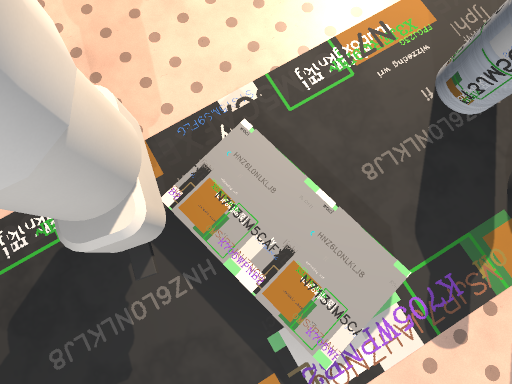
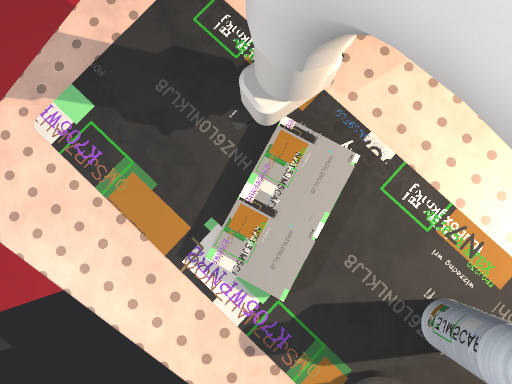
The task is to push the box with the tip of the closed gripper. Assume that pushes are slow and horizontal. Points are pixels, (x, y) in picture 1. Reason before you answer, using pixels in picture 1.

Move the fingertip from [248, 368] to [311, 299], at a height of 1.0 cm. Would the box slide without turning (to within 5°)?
Center of mass: [281, 235]
Looking along the push, its line passes 5.2 cm right of the center of mass.
Pushing on the right turns it counterclockwise.
Answer: No
